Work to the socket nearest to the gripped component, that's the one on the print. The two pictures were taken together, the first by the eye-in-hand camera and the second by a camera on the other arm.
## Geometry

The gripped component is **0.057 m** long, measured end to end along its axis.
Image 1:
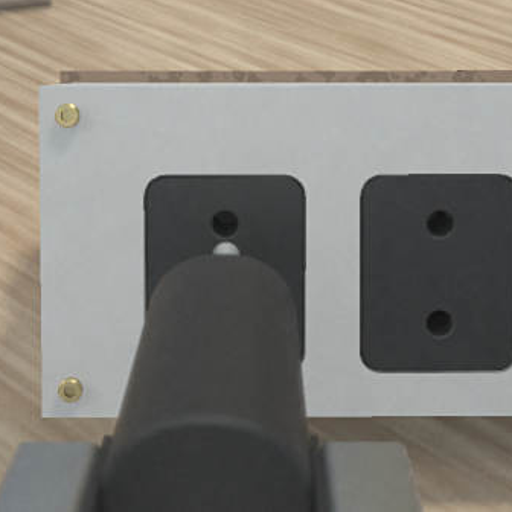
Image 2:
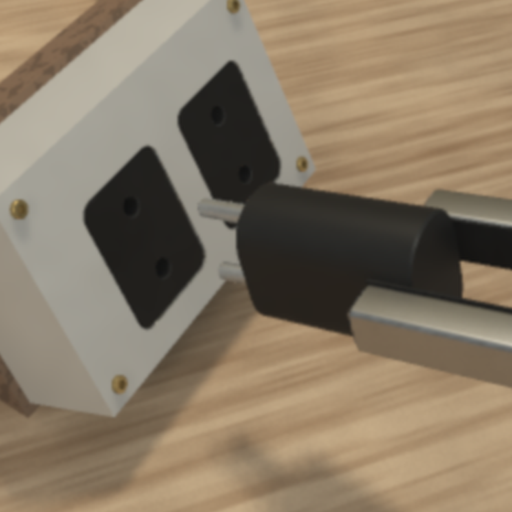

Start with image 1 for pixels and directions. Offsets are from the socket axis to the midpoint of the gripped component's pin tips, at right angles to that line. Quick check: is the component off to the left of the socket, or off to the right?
It's off to the right.

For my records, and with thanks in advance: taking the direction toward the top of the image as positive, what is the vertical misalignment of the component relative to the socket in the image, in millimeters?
-0.8 mm

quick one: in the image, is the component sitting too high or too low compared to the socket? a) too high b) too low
b

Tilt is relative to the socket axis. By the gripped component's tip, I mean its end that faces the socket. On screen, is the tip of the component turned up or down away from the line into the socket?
up

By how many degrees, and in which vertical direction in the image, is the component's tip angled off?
10° up
